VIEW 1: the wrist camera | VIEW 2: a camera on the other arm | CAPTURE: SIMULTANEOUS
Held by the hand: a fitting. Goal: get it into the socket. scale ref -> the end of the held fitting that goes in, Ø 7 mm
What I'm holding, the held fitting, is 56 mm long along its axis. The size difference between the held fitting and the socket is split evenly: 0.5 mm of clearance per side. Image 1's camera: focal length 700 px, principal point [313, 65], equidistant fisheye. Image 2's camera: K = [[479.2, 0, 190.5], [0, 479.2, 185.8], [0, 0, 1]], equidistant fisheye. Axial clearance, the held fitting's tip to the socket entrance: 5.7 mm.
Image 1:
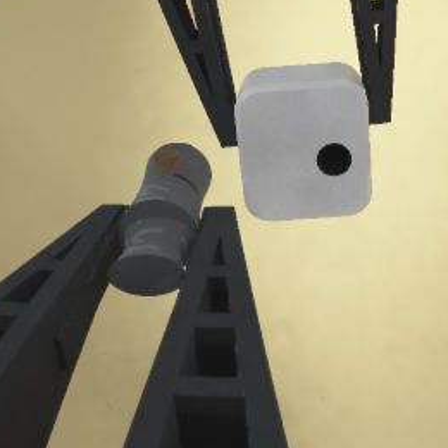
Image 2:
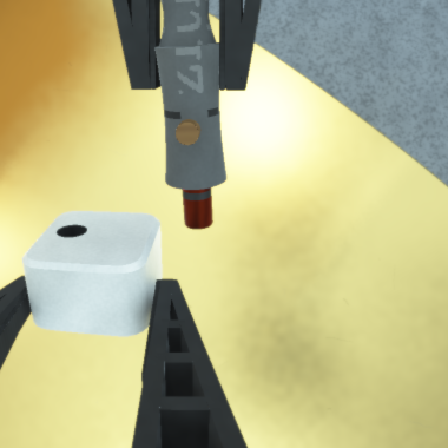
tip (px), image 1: [184, 156]
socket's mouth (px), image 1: [334, 159]
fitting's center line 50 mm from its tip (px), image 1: [151, 257]
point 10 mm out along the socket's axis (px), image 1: [336, 175]
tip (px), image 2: [198, 223]
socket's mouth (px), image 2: [71, 231]
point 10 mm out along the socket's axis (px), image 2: [68, 195]
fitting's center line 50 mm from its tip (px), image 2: [185, 10]
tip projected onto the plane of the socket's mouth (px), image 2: [198, 245]
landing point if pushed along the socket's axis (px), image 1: [188, 148]

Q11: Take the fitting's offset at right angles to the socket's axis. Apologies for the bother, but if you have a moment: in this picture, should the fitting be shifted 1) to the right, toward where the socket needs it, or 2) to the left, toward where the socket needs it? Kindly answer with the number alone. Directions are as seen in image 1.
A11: 1

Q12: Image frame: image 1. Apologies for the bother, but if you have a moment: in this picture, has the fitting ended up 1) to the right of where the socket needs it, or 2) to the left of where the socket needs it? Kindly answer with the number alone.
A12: 2

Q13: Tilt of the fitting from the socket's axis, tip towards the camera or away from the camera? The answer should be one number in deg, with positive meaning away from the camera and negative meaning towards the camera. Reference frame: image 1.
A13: 2

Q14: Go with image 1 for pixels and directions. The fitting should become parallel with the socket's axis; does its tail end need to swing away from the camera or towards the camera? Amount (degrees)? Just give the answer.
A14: away, 2 degrees

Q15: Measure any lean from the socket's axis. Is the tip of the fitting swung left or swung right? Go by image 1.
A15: It's swung left.

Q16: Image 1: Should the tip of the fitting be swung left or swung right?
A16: It should be swung right.
